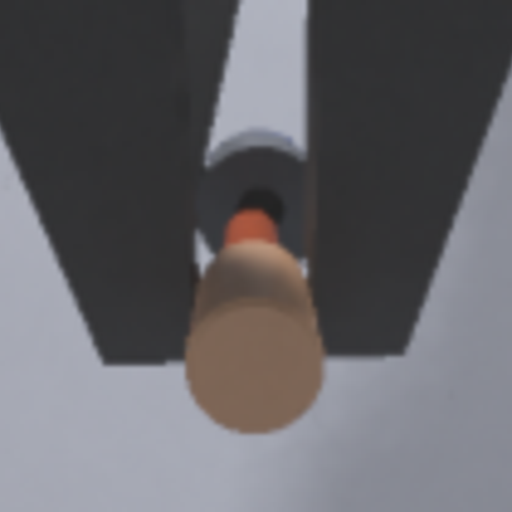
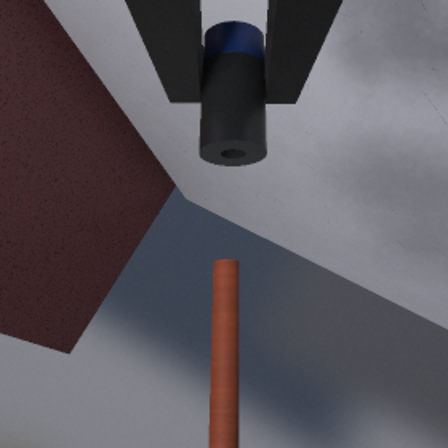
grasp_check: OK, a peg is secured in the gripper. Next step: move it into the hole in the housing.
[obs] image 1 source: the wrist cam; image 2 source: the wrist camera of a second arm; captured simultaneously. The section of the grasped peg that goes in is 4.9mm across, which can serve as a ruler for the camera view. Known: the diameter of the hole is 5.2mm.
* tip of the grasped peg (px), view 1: (251, 236)
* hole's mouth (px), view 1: (260, 210)
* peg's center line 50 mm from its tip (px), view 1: (254, 329)
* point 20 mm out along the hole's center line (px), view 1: (262, 233)
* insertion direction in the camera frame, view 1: [-0.07, -0.12, 0.99]
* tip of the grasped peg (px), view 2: (226, 262)
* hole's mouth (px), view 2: (233, 153)
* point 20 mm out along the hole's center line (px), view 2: (232, 251)
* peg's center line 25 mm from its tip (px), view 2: (224, 418)
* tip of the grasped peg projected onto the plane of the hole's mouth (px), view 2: (228, 154)
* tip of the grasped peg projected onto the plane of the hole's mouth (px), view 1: (250, 210)
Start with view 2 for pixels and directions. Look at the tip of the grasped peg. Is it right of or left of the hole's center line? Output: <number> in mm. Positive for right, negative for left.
-1.1
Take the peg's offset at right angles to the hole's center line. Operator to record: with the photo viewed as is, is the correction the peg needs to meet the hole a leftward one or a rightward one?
Rightward
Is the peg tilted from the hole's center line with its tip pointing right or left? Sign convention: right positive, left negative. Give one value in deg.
0
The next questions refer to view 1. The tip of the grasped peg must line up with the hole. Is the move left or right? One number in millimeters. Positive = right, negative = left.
1.1
